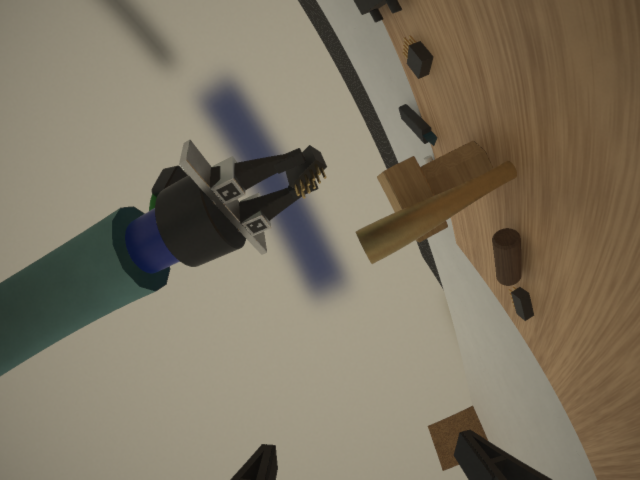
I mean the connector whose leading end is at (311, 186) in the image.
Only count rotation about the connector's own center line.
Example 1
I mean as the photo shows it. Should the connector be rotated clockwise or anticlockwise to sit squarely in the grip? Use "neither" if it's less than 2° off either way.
clockwise

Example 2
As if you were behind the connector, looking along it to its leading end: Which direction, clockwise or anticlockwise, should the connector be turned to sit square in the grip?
anticlockwise

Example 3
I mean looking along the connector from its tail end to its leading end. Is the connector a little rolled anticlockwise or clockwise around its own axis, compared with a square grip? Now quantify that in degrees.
28° clockwise

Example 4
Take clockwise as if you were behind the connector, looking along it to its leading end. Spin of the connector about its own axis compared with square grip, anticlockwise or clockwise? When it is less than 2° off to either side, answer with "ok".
clockwise

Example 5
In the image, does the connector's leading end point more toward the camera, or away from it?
toward
